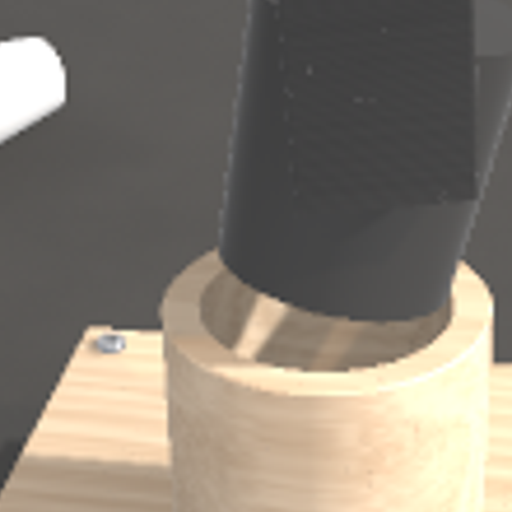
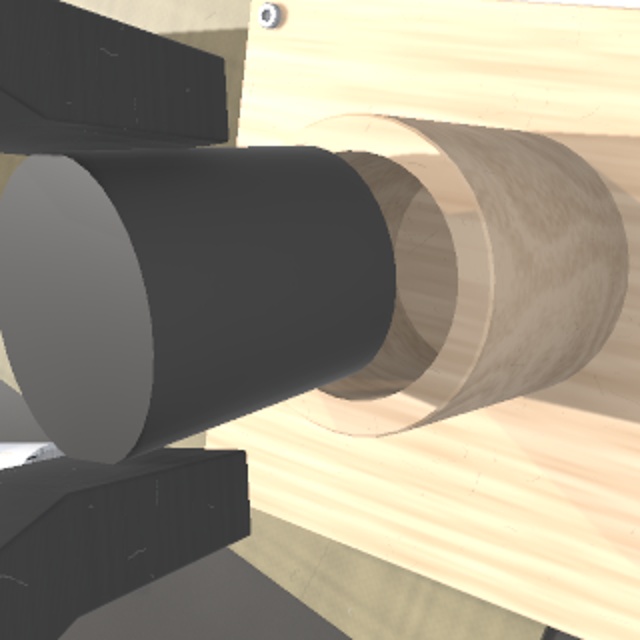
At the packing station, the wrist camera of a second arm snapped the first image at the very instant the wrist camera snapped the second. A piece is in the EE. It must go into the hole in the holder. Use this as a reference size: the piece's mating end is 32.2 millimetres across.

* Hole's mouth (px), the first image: (326, 304)
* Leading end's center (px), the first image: (333, 268)
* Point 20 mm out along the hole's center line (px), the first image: (325, 164)
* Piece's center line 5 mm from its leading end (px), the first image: (341, 232)
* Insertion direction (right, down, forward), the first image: [0.02, 0.80, 0.60]
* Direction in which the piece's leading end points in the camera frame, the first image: [-0.19, 0.84, 0.51]
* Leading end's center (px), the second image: (314, 263)
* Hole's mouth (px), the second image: (350, 276)
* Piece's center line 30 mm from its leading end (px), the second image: (104, 304)
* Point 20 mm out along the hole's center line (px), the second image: (249, 285)
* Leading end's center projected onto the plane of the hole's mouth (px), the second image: (344, 261)
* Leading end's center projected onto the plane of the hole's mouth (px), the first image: (333, 312)
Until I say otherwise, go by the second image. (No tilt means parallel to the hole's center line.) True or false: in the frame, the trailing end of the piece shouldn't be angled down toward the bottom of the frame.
True
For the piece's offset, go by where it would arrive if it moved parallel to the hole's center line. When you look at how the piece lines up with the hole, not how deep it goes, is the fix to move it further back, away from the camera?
No
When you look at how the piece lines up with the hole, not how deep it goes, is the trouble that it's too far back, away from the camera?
Yes
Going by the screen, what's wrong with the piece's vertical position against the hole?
It's high
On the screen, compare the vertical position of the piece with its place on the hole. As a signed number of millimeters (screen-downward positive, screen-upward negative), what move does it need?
+2.1 mm
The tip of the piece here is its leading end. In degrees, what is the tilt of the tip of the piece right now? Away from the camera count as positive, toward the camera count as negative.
-12°
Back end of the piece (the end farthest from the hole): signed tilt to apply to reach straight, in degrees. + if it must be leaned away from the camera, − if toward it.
-12°
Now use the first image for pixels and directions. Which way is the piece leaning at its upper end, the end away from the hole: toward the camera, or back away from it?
Back away from it
